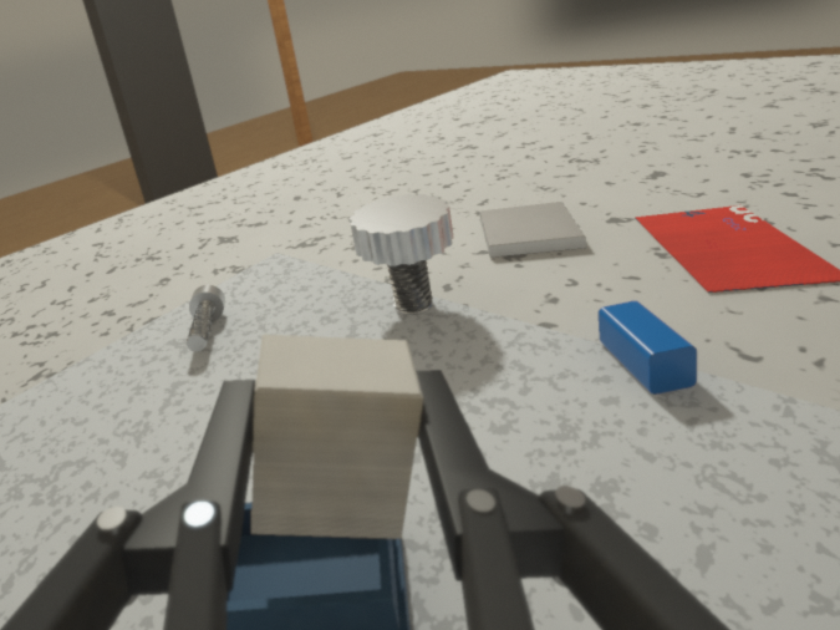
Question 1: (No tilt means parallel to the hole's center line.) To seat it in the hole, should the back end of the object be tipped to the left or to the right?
left
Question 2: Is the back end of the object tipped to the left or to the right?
right
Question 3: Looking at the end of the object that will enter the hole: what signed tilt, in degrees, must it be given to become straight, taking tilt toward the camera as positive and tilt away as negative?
6°
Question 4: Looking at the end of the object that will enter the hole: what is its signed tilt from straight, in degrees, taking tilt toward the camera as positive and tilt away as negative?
-6°
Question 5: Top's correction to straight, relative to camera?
6° away from the camera.
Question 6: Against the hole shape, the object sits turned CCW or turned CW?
CCW
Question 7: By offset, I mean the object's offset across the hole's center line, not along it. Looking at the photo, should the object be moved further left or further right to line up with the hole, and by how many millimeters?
Further left, 9.6 mm
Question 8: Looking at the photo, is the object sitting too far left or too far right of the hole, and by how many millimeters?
Too far right, 9.6 mm
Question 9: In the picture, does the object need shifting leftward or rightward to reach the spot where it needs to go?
It needs shifting leftward.
